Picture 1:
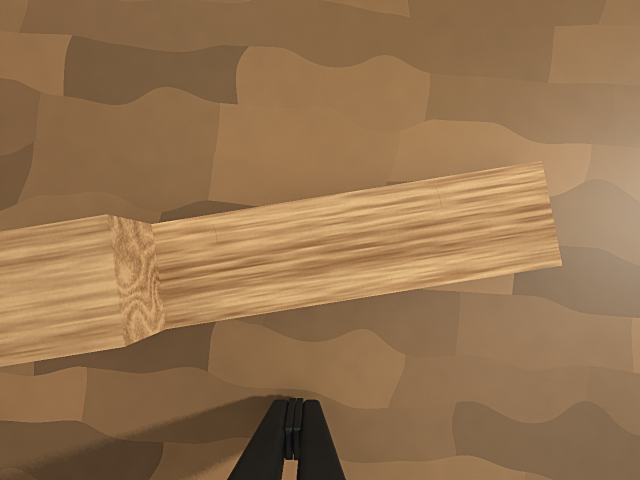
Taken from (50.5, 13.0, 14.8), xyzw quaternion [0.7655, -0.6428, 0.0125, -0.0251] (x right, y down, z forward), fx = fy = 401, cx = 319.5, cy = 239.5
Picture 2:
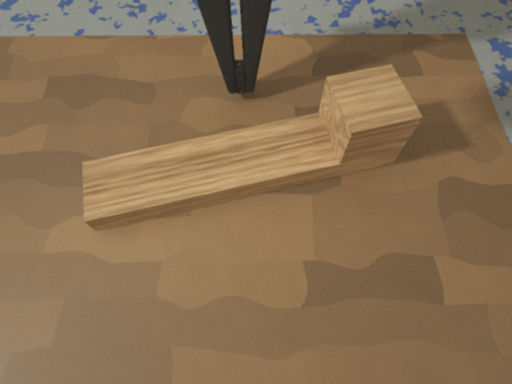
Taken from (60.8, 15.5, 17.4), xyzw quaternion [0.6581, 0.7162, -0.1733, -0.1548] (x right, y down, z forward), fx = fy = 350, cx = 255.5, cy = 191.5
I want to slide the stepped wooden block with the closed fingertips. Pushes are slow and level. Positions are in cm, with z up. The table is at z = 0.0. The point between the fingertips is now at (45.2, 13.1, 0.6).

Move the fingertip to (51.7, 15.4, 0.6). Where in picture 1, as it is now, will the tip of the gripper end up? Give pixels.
(266, 215)

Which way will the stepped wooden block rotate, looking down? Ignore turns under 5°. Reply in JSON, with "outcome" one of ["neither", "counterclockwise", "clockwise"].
{"outcome": "counterclockwise"}
